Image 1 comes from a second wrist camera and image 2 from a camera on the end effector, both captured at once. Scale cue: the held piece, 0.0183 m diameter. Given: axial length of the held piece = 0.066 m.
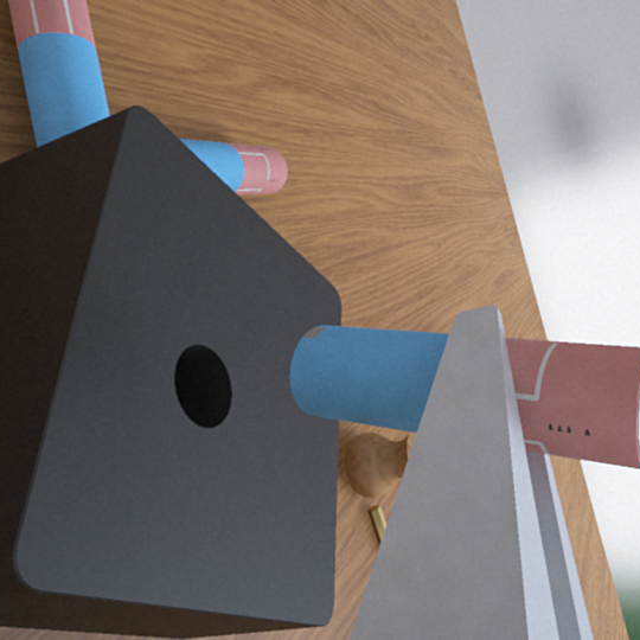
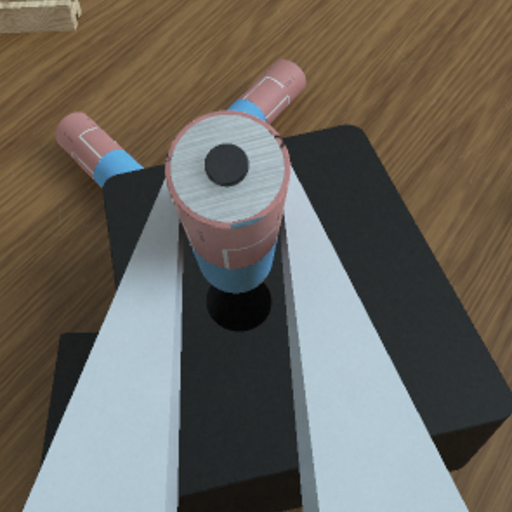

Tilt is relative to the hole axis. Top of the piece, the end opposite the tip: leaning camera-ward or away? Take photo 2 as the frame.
Camera-ward
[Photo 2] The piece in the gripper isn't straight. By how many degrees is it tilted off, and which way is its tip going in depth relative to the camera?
20°, tip away from the camera
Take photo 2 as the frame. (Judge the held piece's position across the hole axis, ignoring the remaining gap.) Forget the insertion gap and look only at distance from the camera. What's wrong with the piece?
Too close to the camera.
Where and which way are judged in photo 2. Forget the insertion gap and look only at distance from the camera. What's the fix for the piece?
Move it away from the camera.
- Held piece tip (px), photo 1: [320, 370]
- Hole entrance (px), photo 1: [204, 385]
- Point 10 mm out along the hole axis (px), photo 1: [242, 376]
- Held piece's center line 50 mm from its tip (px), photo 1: [557, 397]
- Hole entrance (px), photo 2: [238, 300]
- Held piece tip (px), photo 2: [234, 255]
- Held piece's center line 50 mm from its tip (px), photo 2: [229, 196]
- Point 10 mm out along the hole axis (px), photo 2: [237, 283]
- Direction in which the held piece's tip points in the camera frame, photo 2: [0.12, 0.36, 0.92]
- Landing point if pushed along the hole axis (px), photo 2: [238, 311]
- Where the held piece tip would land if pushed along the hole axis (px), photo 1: [200, 398]
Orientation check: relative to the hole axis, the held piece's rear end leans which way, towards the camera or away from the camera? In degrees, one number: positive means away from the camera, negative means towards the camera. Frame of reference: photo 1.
-14
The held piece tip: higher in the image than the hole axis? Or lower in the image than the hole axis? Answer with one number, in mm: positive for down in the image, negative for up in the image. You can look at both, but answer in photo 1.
3
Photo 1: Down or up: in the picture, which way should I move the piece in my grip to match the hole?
up
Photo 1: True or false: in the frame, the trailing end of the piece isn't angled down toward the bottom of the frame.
False
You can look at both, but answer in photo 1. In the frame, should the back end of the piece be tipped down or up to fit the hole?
up
